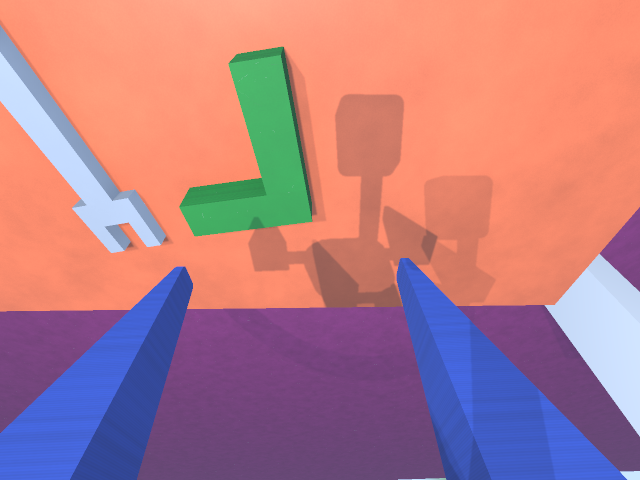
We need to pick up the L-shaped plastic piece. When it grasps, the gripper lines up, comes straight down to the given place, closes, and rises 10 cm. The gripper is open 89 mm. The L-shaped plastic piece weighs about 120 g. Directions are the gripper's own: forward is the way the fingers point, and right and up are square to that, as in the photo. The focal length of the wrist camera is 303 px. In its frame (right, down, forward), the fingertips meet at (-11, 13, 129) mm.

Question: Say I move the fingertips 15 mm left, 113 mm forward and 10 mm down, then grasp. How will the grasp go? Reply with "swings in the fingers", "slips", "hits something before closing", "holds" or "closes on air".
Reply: holds

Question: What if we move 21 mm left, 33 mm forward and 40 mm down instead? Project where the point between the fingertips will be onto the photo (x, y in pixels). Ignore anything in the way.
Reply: (265, 278)

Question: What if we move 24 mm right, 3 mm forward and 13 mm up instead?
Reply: (350, 241)

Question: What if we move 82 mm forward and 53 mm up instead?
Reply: (291, 83)

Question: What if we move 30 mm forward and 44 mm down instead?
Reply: (301, 285)

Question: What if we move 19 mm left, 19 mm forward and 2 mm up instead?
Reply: (254, 239)

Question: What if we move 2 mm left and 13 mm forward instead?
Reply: (289, 251)

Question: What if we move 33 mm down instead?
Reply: (299, 316)

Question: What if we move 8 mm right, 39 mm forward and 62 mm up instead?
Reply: (306, 88)
